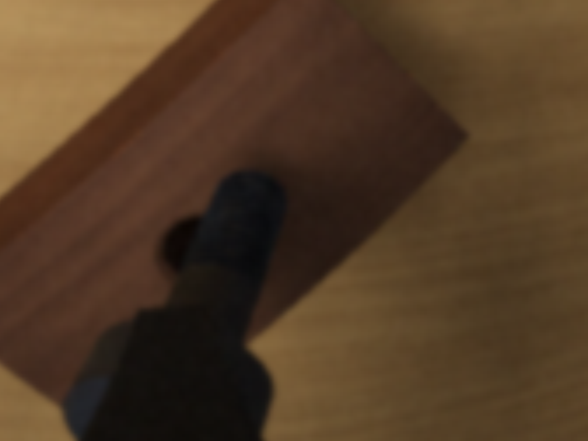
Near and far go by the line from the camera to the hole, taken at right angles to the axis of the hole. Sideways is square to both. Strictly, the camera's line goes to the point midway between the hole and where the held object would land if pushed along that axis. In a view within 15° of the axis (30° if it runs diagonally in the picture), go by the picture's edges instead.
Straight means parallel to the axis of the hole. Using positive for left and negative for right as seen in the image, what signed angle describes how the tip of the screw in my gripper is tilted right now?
-27°

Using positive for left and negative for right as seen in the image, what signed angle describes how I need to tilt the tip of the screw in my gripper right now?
27°

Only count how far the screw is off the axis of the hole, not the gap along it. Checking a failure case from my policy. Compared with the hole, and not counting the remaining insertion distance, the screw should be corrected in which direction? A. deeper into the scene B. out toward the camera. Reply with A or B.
A

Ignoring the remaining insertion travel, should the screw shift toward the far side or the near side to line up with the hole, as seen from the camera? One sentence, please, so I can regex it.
It should shift toward the far side.

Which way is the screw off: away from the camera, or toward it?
toward

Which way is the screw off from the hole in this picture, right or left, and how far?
Right, 14.7 mm

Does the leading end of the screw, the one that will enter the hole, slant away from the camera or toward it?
toward

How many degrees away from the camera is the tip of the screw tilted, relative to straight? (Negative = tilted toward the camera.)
-6°
